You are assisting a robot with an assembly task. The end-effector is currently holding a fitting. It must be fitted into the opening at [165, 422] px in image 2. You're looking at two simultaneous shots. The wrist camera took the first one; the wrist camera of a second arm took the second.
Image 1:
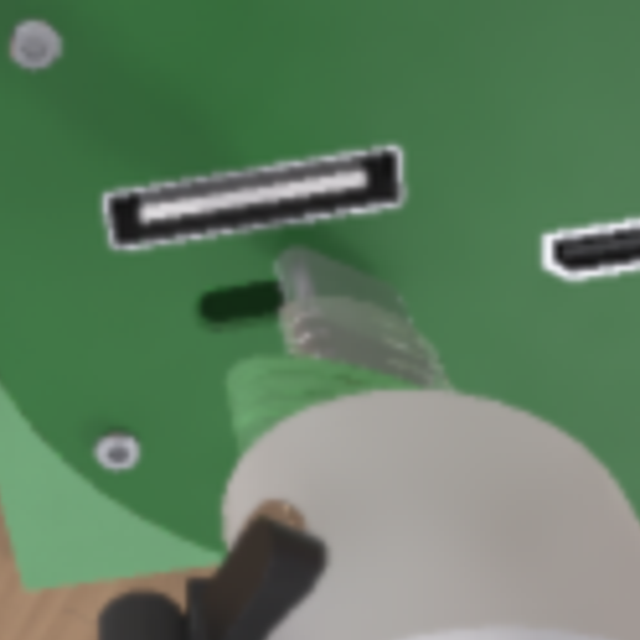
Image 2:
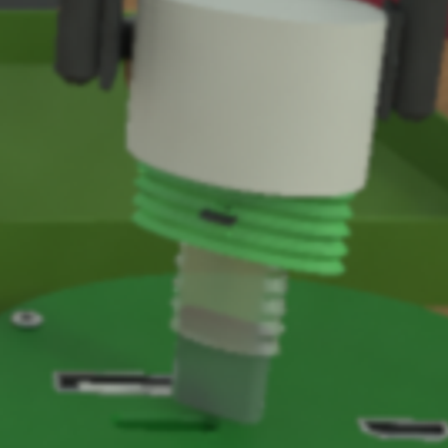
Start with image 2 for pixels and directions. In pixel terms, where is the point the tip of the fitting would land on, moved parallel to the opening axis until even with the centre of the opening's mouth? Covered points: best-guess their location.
(214, 416)
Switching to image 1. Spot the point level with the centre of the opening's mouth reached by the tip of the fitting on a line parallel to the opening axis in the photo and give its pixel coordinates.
(335, 272)
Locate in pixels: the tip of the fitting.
(337, 279)
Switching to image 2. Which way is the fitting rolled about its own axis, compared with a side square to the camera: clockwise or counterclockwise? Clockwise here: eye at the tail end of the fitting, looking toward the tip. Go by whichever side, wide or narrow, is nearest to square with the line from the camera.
clockwise
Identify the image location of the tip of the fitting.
(215, 407)
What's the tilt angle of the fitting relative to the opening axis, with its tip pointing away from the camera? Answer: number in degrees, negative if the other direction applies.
0
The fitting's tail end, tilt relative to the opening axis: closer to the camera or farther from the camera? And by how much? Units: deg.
0°
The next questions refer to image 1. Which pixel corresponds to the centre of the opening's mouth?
(267, 302)
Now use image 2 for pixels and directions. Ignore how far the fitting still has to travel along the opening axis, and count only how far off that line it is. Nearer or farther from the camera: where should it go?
nearer
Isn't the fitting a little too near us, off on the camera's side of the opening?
No
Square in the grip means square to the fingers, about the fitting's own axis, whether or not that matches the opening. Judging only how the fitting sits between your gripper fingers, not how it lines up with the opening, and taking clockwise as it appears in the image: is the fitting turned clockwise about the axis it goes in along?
Yes
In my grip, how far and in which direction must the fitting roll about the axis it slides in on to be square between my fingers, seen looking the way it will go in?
25° counterclockwise
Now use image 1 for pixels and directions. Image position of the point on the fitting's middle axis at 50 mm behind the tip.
(444, 577)
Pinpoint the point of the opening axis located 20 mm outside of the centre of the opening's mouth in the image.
(292, 399)
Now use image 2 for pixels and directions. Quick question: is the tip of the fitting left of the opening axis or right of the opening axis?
right
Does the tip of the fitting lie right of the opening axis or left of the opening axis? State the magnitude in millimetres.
right, 8.2 mm
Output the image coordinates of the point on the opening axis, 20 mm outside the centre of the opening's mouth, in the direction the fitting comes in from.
(177, 314)
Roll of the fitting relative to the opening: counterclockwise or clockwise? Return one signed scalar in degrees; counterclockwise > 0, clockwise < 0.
-36
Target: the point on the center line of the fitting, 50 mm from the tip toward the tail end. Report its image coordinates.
(247, 129)
